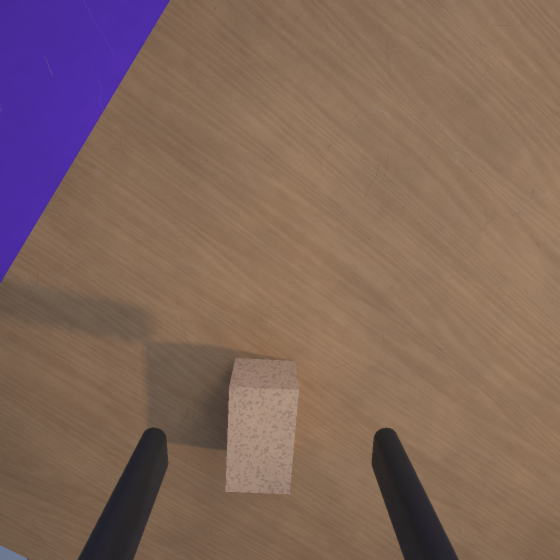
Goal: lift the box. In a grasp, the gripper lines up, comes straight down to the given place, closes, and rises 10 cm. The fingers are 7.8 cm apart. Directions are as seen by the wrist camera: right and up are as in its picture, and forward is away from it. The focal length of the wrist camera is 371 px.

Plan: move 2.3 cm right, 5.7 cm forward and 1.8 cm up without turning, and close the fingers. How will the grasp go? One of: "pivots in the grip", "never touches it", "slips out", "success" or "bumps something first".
bumps something first

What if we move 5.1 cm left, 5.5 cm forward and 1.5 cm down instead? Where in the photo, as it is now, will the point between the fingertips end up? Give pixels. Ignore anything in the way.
(176, 431)

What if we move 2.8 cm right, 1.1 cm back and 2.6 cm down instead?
(349, 537)

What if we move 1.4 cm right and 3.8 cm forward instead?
(300, 413)

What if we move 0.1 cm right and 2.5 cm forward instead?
(275, 424)

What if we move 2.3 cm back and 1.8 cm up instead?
(268, 425)

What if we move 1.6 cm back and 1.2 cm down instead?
(269, 507)

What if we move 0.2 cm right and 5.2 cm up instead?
(276, 312)

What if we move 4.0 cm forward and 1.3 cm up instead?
(272, 385)
